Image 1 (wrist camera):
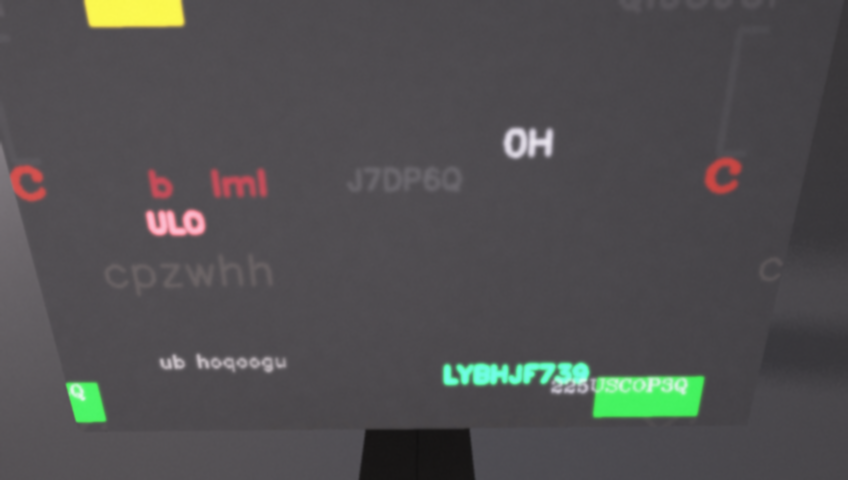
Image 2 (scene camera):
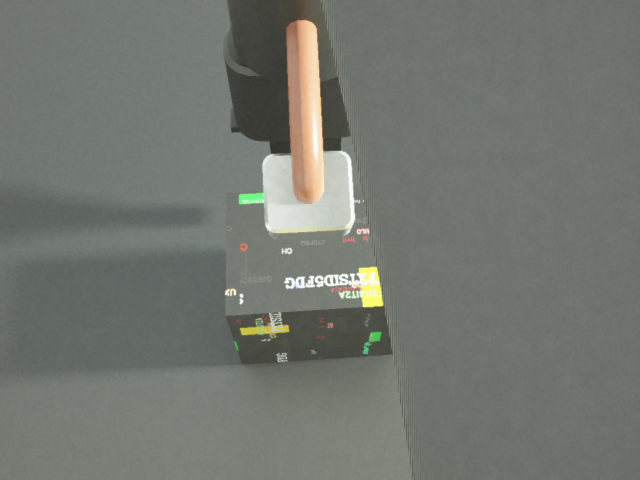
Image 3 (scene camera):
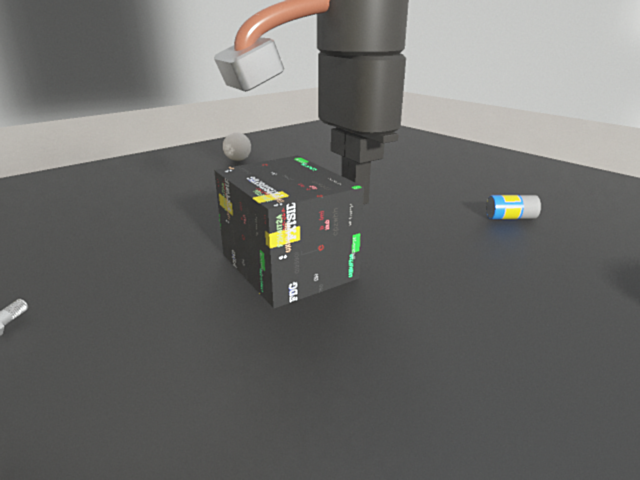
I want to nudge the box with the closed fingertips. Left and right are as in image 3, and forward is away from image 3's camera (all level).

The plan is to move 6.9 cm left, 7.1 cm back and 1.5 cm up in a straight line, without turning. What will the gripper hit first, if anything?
The box
